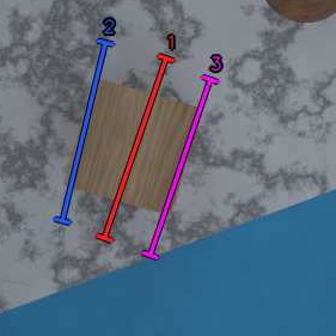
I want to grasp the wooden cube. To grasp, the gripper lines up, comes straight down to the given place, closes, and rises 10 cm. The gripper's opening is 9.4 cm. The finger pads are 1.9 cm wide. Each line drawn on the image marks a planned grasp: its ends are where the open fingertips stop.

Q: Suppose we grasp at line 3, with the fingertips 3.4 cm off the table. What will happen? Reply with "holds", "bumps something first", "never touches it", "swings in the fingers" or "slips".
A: holds
